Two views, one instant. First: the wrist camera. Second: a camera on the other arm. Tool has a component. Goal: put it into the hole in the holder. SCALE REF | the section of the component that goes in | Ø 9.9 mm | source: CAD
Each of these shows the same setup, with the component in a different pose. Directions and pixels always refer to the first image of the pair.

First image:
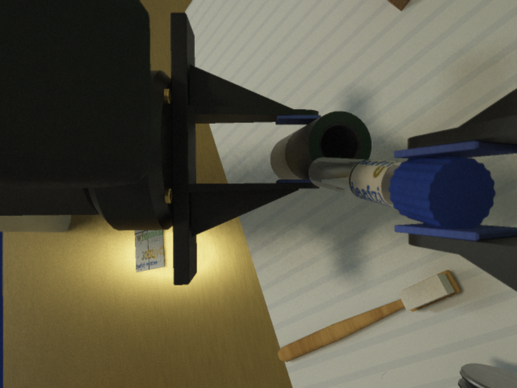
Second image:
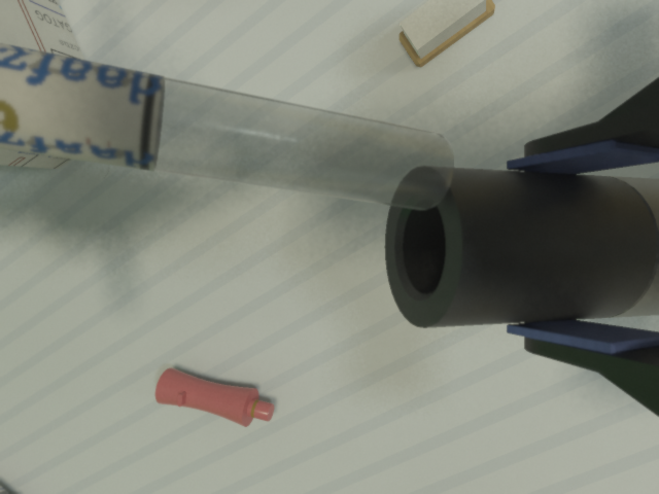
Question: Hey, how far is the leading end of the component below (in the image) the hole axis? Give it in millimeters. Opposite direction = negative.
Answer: 7.6
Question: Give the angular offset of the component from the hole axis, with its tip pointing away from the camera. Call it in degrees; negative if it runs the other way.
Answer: 1.6
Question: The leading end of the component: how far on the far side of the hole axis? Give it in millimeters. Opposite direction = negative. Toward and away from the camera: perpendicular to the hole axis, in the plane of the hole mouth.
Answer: -9.3
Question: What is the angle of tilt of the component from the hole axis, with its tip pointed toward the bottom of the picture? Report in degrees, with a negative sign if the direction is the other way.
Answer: -6.1
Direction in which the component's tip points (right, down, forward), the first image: [-0.18, -0.11, 0.98]

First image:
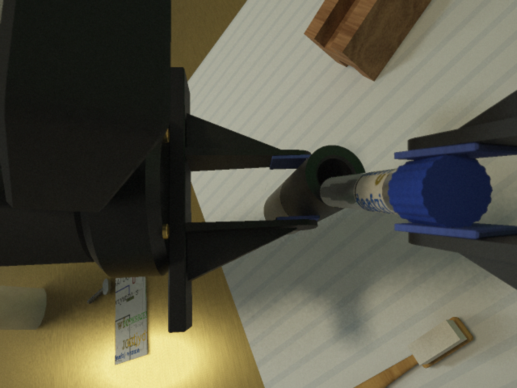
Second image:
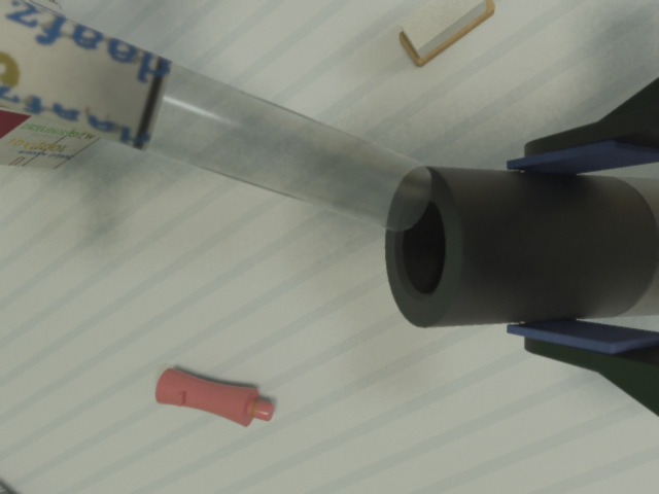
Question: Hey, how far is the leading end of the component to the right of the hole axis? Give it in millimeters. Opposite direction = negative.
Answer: -2.6
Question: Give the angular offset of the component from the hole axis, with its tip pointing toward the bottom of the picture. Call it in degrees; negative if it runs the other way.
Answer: -15.0
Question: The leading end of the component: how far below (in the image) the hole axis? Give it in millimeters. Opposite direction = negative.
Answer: 6.8
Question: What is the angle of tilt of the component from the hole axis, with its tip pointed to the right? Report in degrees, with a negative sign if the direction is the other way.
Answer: 6.4
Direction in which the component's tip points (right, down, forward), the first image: [-0.10, 0.00, 0.99]

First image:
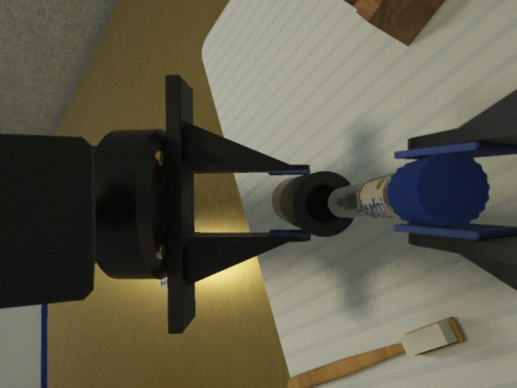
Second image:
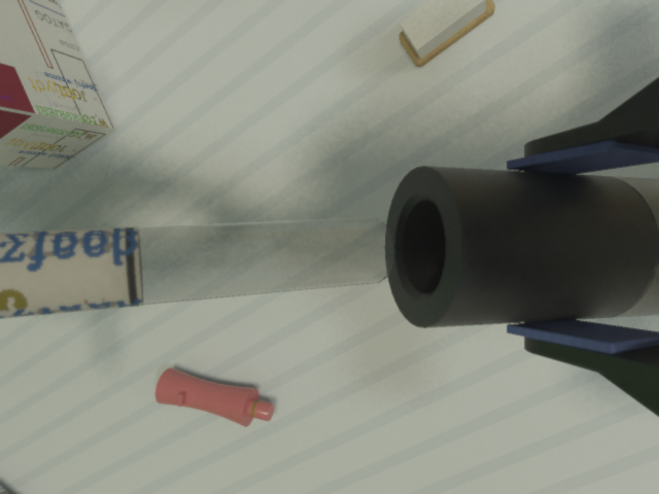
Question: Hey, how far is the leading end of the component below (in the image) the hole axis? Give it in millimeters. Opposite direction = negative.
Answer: -1.0
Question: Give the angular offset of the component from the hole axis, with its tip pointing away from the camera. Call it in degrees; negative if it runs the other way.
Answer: 2.0
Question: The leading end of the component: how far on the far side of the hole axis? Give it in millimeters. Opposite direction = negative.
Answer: 4.7
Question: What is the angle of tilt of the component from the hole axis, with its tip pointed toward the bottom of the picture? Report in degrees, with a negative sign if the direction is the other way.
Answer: 3.2
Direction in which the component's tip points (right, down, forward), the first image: [-0.05, 0.06, 1.00]

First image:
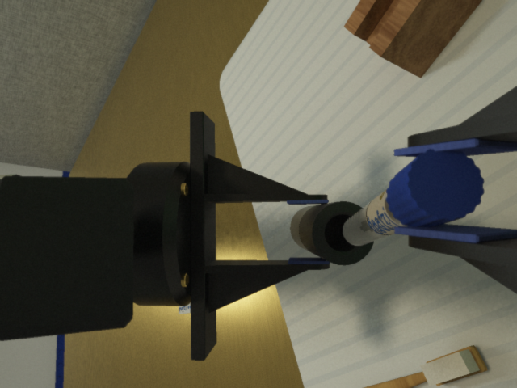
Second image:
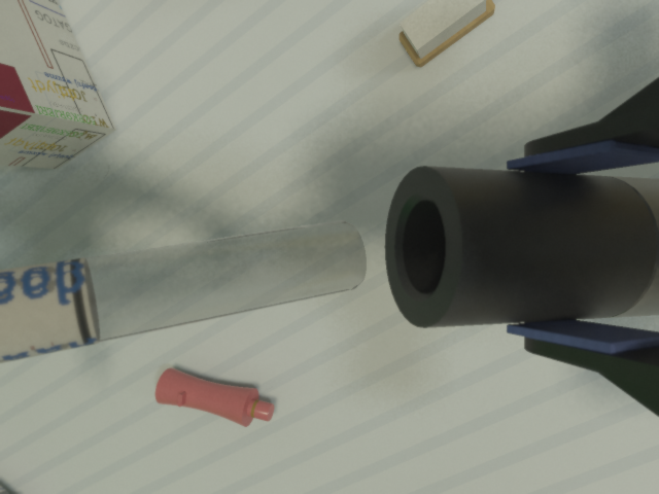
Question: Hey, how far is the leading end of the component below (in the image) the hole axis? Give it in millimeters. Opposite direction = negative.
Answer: -1.3
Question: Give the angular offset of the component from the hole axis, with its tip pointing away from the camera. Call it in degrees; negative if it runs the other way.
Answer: 5.8
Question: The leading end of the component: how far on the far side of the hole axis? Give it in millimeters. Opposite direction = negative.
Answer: 1.9
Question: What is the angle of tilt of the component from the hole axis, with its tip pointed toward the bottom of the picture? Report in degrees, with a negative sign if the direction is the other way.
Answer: 8.1
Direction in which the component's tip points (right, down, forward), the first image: [0.03, 0.21, 0.98]
